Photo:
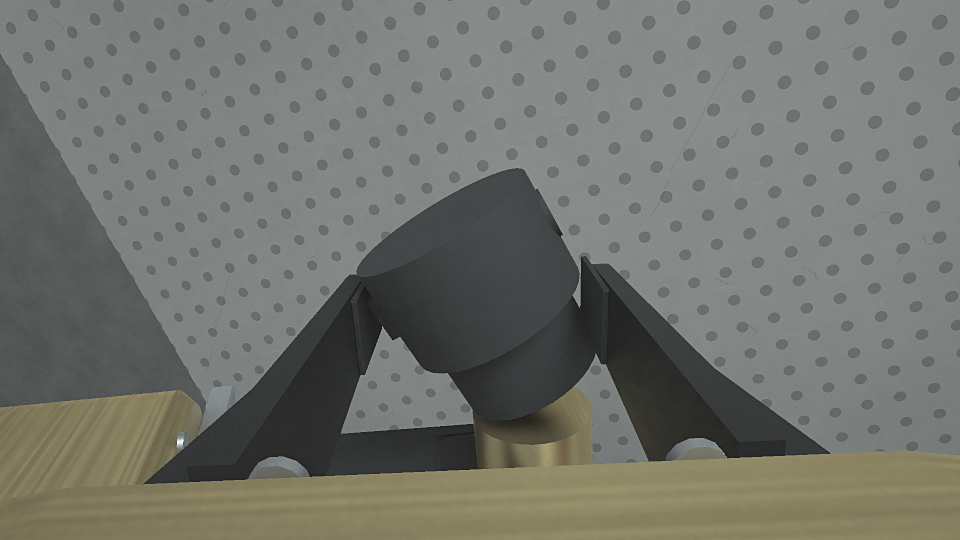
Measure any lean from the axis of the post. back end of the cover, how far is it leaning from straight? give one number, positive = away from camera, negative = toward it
-3°

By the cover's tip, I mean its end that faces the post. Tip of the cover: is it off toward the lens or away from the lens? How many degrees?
Away from the lens, 3°

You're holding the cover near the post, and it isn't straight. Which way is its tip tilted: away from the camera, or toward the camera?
away

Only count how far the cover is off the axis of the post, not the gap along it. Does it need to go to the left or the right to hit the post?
left

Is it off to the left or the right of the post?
right

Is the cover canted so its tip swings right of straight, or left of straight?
Right

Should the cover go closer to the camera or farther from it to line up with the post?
Closer

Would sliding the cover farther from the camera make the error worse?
Yes

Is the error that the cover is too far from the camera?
Yes
